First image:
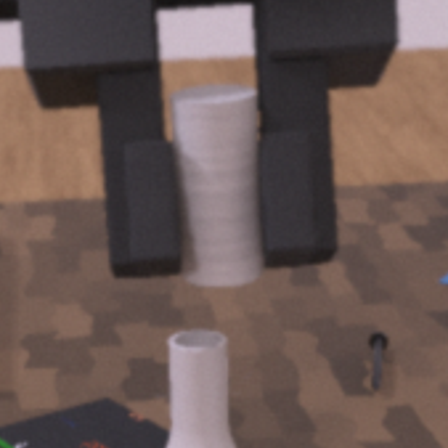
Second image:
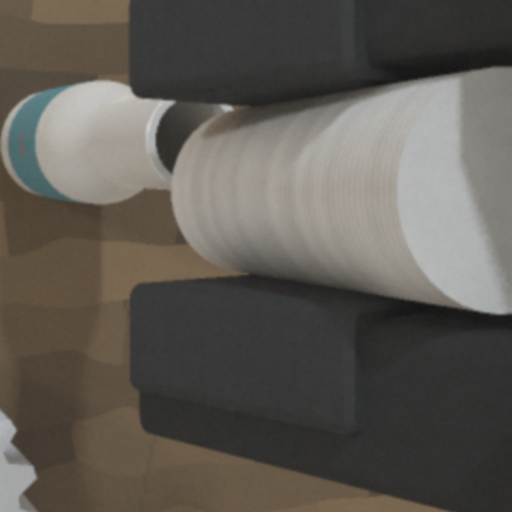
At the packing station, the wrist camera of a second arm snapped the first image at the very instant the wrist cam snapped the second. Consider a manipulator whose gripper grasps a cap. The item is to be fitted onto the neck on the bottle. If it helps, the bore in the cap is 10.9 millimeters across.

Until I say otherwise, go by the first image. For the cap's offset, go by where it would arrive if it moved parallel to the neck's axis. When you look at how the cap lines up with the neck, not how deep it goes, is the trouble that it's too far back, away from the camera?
No
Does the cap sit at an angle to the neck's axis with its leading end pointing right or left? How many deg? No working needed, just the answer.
2° right
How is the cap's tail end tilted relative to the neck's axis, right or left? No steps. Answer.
left
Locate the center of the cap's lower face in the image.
(222, 274)
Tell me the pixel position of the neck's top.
(197, 339)
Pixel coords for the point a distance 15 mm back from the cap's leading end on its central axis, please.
(218, 185)
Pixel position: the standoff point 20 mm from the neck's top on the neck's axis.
(194, 224)
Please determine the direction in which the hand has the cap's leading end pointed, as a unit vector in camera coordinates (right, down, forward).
[0.06, 0.86, 0.50]
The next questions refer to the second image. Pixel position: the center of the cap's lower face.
(245, 190)
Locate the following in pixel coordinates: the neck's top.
(195, 139)
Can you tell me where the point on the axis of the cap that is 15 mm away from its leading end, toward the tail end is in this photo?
(350, 190)
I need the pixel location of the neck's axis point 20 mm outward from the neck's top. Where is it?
(310, 136)
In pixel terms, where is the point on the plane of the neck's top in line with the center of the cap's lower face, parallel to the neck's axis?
(186, 186)
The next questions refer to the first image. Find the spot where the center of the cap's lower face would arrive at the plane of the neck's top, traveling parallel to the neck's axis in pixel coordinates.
(224, 340)
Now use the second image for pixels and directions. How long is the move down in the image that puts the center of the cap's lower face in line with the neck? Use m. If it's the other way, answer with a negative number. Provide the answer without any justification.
-0.0045
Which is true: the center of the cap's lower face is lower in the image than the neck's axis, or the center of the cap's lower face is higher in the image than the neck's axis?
lower
